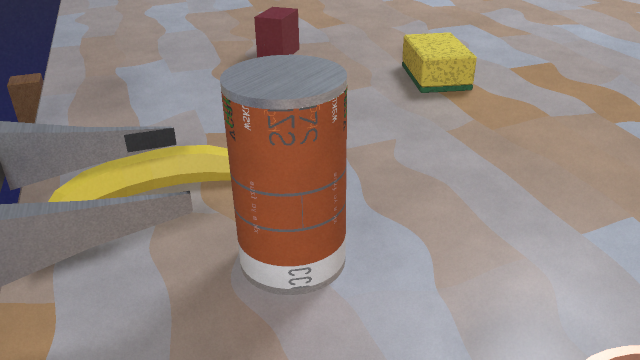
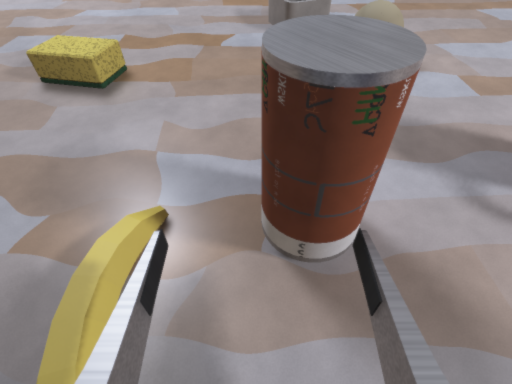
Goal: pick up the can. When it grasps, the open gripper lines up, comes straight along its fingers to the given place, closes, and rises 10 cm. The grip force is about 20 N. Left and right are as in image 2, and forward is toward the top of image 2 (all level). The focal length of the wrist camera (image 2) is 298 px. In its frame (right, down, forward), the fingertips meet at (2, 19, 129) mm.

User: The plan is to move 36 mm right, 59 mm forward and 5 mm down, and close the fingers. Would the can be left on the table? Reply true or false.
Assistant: false

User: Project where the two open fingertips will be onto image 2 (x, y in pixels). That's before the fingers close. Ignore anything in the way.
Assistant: (251, 158) and (392, 158)

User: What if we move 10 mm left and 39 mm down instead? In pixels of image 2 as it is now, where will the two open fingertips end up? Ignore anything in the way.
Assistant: (163, 280) and (319, 280)

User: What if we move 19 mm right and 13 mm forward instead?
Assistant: (213, 213) and (390, 213)

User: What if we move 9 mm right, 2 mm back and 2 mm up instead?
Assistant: (185, 238) and (379, 237)

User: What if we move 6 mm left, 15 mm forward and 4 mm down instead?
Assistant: (160, 216) and (332, 215)
